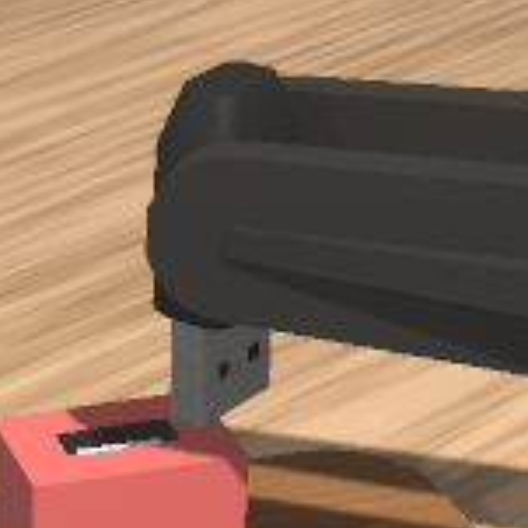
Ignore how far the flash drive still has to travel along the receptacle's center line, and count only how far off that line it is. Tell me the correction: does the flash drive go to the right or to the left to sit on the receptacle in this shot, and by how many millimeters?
To the left, 10.7 millimeters

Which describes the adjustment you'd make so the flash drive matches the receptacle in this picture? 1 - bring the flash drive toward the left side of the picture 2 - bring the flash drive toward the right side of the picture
1

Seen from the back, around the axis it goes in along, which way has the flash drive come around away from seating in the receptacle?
Counterclockwise

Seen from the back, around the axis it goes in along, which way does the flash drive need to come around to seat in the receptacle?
Clockwise

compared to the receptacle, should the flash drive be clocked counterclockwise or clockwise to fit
clockwise

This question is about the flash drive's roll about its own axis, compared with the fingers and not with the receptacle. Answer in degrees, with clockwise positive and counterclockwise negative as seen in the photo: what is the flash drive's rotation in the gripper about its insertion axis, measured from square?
+20°
